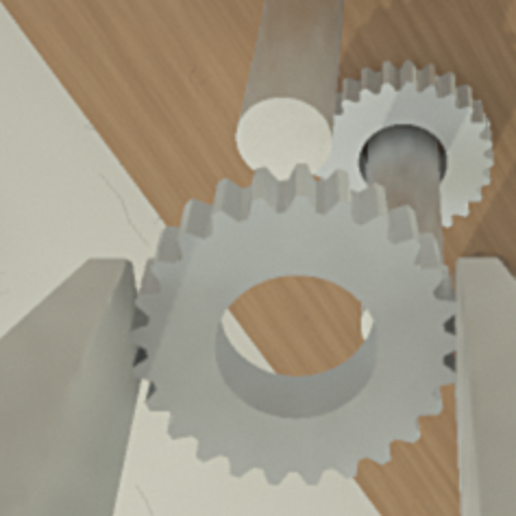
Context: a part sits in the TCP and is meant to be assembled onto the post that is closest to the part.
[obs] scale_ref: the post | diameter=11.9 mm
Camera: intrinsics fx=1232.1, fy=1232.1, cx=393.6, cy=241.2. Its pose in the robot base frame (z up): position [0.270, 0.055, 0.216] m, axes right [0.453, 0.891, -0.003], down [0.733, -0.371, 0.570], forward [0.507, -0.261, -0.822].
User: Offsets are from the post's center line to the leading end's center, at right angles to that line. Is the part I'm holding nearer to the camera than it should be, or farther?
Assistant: It's nearer than it should be.
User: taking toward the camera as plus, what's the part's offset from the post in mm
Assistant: +4.0 mm
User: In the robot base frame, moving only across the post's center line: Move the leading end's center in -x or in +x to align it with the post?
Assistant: +x
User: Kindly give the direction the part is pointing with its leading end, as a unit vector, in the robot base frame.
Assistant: [0.13, -0.14, -0.98]
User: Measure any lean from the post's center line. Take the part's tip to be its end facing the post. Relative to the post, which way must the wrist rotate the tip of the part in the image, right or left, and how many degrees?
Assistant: Right, 2 degrees
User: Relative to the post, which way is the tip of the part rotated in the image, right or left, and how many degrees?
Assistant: Left, 2 degrees
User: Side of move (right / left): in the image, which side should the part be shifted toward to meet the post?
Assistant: Left
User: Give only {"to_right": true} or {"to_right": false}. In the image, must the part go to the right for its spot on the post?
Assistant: {"to_right": false}
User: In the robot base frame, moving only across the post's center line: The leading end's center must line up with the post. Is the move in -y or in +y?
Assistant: -y
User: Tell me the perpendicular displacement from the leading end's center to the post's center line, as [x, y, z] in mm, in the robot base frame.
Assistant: [1.0, -5.5, 0.0]
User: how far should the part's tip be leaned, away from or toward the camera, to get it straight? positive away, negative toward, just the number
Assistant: -11°
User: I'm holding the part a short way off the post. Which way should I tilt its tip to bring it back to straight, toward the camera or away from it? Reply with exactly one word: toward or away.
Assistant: toward
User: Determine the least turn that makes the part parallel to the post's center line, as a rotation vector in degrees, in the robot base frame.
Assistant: [8, 8, 0]
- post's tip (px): (284, 140)
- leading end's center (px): (297, 309)
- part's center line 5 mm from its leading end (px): (297, 334)
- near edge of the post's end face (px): (289, 98)
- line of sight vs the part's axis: 27 deg
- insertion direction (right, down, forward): [0.00, -0.57, 0.82]
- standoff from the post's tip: 38.7 mm
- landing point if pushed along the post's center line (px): (318, 116)
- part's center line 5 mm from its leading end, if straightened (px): (294, 342)
